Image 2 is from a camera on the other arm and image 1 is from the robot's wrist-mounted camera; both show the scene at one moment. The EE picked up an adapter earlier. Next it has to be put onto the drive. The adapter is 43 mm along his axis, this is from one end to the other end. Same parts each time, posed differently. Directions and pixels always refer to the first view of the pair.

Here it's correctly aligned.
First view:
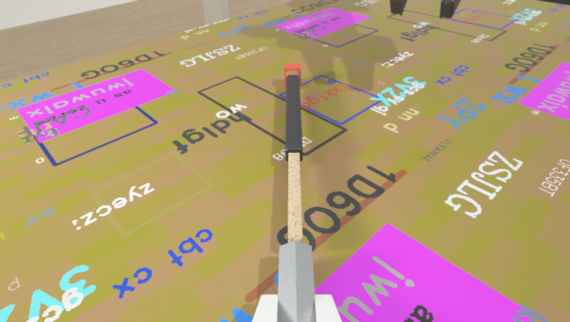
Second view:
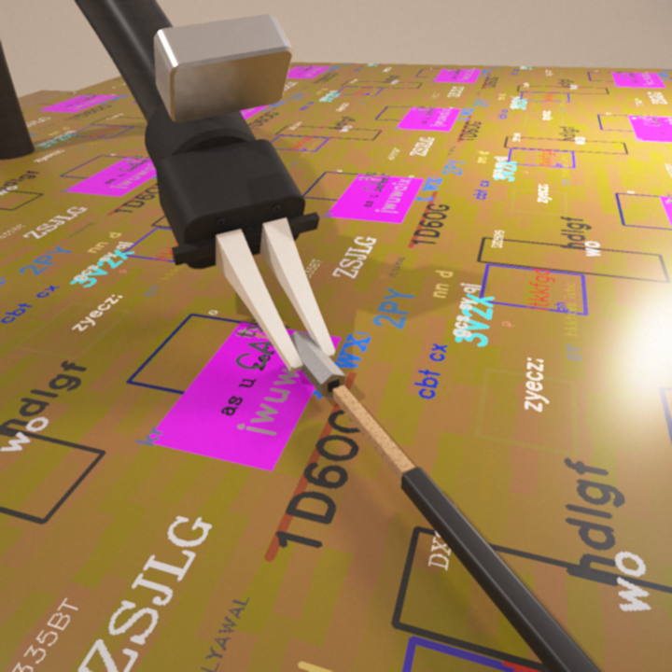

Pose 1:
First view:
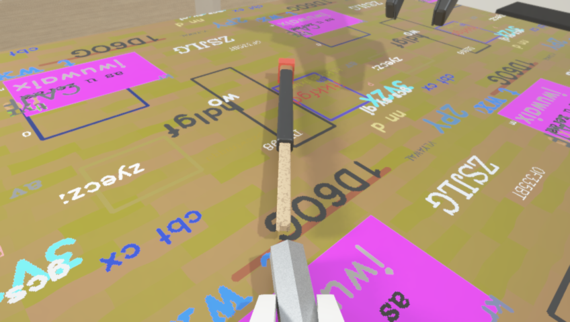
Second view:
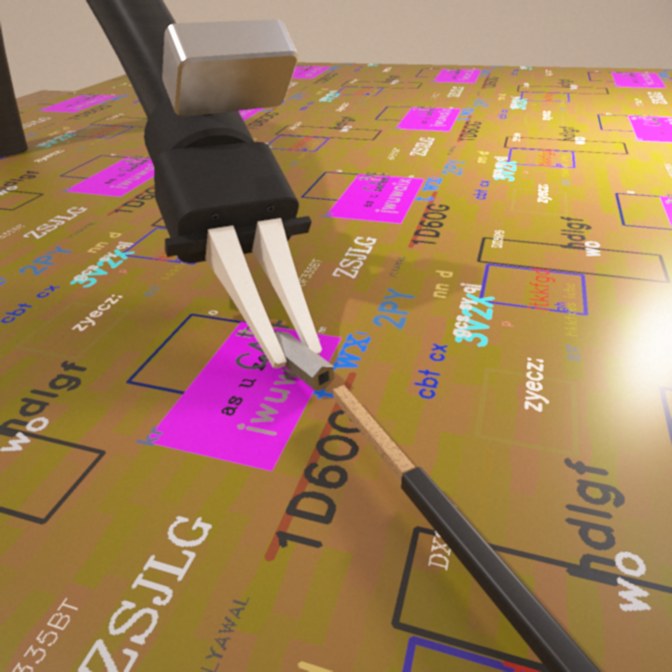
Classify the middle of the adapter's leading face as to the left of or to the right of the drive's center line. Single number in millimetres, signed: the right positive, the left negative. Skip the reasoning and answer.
1

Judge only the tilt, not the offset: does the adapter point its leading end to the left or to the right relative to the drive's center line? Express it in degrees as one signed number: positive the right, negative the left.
-9

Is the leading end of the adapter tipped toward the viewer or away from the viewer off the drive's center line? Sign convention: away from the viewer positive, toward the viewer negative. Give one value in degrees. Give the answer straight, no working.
-3

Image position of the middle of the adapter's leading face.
[286, 250]

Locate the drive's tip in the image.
[283, 228]

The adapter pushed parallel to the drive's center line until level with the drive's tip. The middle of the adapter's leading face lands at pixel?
[286, 228]

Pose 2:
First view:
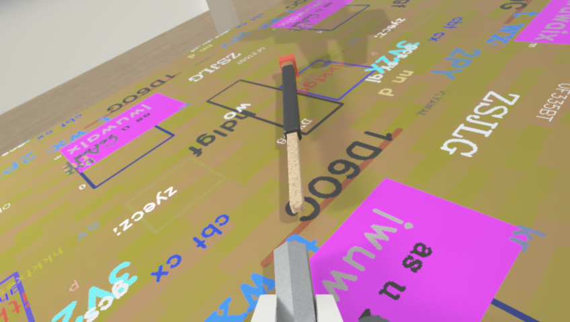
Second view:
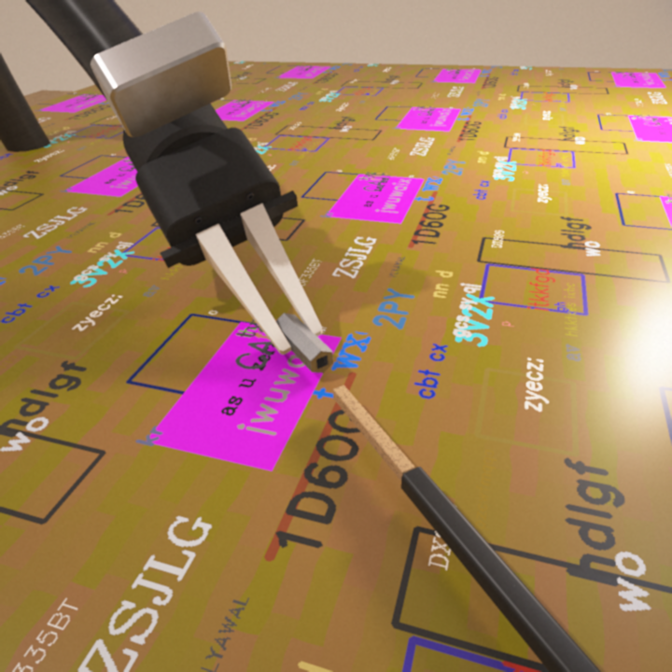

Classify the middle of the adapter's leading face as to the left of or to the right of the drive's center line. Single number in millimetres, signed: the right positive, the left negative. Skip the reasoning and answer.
-4

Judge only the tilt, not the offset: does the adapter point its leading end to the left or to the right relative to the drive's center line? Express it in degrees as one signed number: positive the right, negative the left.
-3

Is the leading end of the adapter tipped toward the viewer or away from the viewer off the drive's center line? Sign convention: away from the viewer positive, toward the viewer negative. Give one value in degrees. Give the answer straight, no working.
0

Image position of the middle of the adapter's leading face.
[291, 252]

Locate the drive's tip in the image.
[297, 209]

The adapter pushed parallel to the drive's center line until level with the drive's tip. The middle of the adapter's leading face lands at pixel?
[289, 211]

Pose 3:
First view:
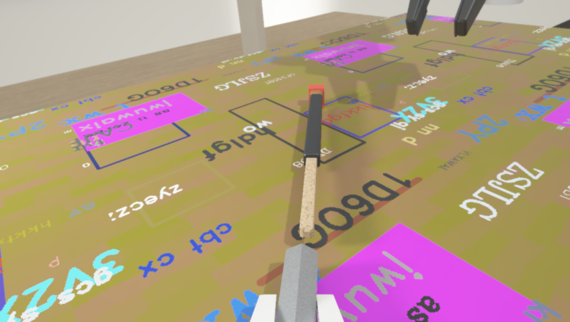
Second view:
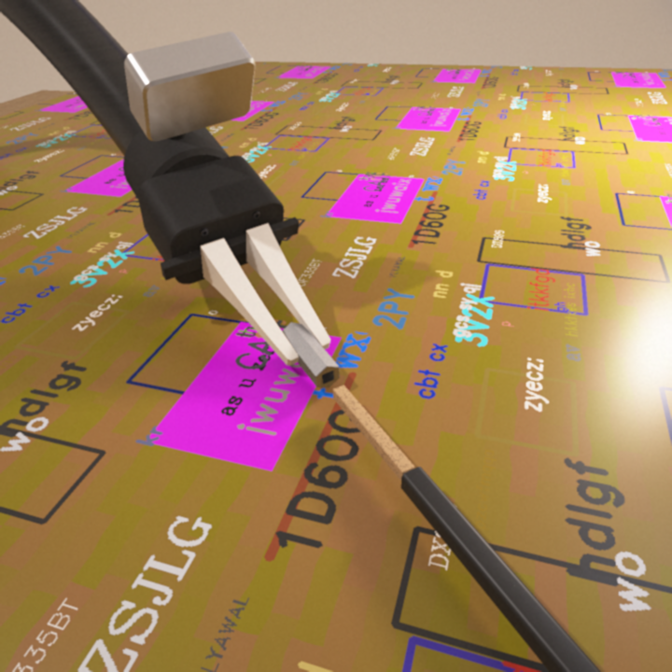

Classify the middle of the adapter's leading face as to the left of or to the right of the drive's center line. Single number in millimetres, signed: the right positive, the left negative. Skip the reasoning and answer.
-1

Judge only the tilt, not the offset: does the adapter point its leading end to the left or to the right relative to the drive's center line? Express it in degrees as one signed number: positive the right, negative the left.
0

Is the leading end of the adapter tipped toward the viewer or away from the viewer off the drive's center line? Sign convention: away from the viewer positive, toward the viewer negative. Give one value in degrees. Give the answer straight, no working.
2

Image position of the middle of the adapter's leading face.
[301, 256]

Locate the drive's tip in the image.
[306, 234]

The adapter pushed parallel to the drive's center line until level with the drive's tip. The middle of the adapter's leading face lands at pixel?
[303, 236]
